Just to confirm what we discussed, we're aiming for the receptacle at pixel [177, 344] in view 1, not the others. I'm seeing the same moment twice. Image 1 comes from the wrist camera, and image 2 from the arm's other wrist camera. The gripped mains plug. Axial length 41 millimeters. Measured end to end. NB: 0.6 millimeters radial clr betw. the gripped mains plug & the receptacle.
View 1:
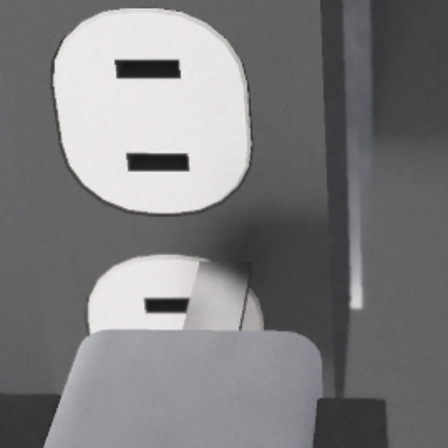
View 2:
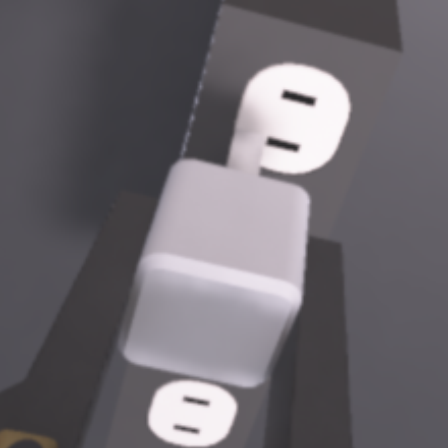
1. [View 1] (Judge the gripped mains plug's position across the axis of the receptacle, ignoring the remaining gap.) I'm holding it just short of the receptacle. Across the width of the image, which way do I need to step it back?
To the left.

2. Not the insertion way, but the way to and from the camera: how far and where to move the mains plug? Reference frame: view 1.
11 mm farther from the camera

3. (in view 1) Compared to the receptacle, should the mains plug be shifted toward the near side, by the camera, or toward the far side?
Toward the far side, 11 mm.

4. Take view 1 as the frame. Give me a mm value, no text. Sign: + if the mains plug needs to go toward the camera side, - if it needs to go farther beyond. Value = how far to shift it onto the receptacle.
-11
